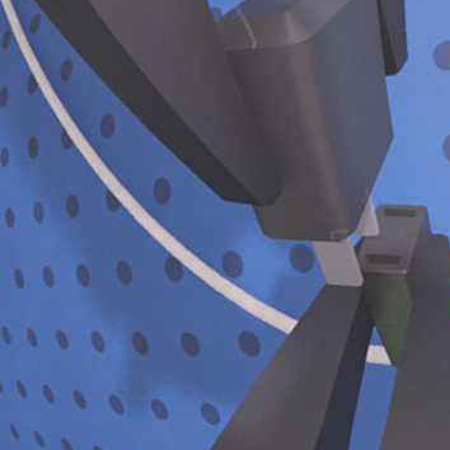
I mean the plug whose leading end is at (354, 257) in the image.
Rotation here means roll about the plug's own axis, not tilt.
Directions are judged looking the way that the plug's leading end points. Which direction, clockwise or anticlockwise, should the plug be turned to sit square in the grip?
Clockwise
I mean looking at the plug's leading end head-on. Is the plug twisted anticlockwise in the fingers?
No
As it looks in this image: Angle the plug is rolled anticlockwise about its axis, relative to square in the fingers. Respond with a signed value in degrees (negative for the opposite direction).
16
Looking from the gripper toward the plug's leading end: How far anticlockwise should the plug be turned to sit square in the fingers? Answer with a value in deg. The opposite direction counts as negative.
-16
